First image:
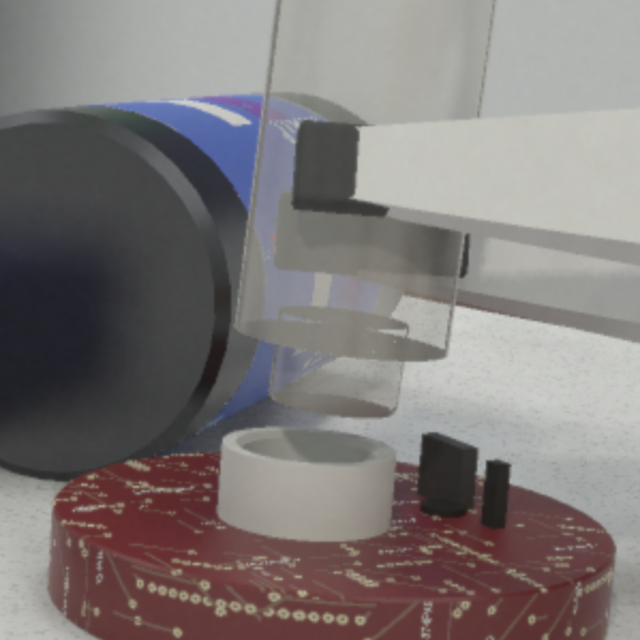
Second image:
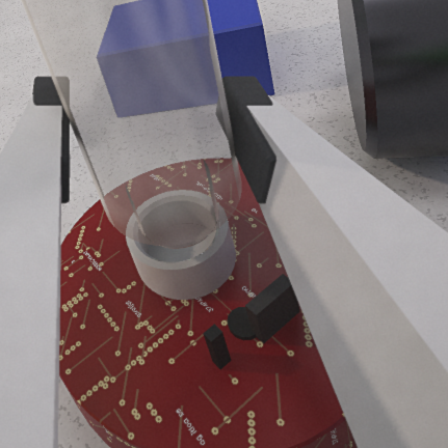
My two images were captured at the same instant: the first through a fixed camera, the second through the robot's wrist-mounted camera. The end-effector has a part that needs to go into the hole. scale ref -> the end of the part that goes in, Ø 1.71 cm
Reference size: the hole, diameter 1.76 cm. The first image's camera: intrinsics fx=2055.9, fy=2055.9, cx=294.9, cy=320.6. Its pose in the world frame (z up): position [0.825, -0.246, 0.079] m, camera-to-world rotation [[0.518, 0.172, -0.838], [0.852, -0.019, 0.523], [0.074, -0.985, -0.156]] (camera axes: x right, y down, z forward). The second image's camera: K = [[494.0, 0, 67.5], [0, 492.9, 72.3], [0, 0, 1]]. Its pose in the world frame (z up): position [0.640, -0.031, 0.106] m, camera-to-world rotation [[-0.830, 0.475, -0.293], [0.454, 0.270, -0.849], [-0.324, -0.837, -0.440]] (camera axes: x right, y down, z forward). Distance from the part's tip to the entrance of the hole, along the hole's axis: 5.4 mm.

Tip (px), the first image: (332, 404)
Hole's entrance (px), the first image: (309, 446)
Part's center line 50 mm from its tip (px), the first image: (383, 21)
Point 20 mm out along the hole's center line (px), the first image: (321, 294)
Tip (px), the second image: (178, 216)
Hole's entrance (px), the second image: (175, 226)
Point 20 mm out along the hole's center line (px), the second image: (152, 158)
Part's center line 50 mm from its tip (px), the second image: (117, 11)
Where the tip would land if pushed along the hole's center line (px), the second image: (183, 234)
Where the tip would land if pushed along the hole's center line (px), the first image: (329, 445)
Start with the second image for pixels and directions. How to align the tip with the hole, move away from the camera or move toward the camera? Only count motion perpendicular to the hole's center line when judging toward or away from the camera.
Away
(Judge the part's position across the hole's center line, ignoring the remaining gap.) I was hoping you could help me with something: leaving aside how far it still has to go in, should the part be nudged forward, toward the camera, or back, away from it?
back
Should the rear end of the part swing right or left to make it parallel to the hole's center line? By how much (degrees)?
Left, 1 deg
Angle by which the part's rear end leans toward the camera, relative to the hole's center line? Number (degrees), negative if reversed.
3
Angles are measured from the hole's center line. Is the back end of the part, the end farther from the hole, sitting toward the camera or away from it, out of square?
Toward the camera
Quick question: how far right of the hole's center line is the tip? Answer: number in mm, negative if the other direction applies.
1.3
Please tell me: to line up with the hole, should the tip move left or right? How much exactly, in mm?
Left, 1.3 mm
